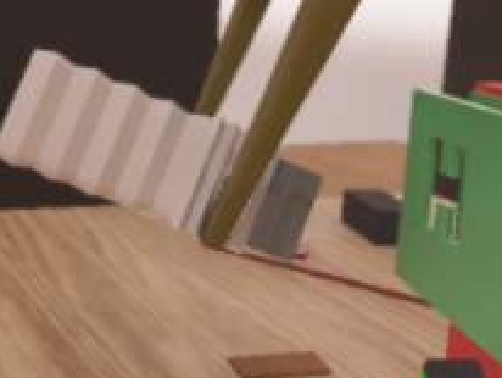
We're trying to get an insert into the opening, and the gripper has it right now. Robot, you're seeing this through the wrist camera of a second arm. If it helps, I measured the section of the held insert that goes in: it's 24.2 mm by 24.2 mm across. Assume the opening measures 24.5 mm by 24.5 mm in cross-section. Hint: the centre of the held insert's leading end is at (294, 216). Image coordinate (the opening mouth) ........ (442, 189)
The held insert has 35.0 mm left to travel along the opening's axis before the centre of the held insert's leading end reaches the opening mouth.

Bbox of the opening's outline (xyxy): [420, 137, 466, 243]
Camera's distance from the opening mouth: 25.3 cm
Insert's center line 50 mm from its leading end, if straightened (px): (106, 214)
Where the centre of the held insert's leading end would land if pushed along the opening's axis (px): (412, 217)
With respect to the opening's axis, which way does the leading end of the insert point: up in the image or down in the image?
Down
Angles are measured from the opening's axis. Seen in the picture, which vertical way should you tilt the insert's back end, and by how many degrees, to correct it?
Down, 20°
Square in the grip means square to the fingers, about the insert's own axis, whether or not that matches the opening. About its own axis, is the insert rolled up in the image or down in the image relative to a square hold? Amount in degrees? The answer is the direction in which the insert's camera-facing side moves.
Up, 12 degrees
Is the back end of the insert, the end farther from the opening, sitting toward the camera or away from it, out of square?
Toward the camera
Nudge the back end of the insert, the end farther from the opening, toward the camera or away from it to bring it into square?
Away from it
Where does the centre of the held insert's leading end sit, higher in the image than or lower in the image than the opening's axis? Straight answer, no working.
Lower
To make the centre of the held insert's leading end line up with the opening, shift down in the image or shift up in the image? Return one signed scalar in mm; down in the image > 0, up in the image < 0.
-8.0
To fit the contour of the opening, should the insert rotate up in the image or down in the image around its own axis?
Down
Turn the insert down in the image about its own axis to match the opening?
Yes
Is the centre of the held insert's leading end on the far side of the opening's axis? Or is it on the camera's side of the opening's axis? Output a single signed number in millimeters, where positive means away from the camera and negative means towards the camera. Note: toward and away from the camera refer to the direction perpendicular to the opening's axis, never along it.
19.8
